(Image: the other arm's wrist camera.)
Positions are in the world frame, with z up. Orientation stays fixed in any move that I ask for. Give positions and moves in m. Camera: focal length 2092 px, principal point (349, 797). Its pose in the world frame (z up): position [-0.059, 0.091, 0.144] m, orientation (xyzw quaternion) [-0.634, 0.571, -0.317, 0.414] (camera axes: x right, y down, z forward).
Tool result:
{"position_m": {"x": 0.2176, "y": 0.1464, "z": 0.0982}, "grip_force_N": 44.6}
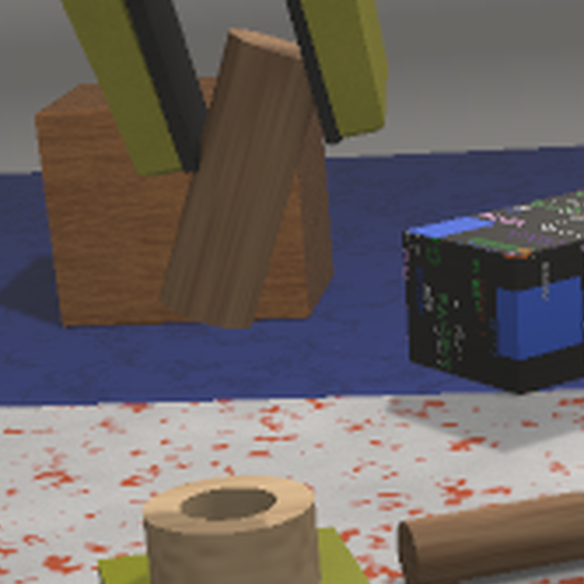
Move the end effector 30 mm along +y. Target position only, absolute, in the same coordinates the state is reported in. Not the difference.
{"x": 0.2176, "y": 0.1764, "z": 0.0982}
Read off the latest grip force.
44.6 N
